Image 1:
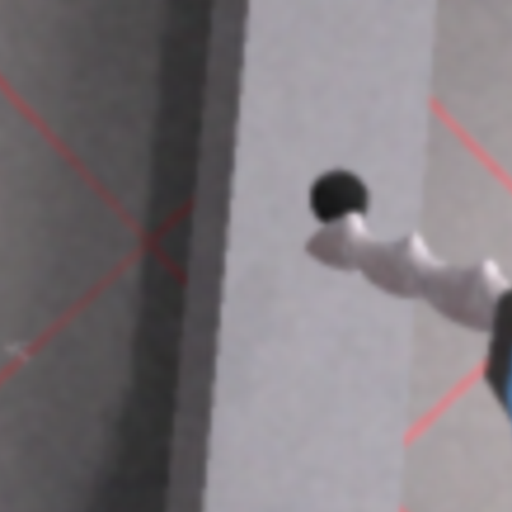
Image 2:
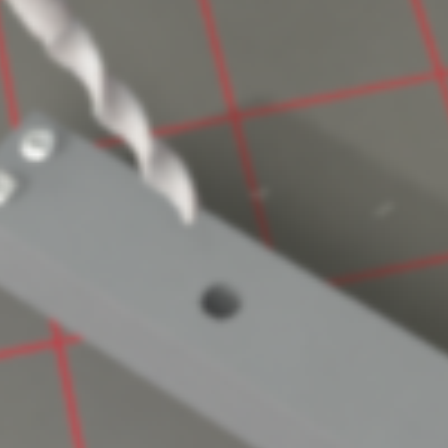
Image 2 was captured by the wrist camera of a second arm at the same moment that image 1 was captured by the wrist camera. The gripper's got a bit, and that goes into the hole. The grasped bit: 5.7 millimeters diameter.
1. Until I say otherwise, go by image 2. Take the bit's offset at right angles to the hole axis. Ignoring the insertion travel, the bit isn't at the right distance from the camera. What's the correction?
Bring it closer to the camera.
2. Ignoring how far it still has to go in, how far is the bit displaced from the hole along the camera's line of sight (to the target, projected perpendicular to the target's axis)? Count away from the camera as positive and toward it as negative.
+8 mm
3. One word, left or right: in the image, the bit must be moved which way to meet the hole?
right
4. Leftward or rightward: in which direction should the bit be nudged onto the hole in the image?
Rightward
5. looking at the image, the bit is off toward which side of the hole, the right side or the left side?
the left side
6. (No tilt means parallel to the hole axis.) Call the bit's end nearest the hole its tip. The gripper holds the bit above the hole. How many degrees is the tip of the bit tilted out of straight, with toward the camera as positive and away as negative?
+7.7°
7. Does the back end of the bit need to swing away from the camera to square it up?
No
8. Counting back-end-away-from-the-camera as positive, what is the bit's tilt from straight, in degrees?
7.7 degrees
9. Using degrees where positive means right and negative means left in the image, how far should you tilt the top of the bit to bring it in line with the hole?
18.8°
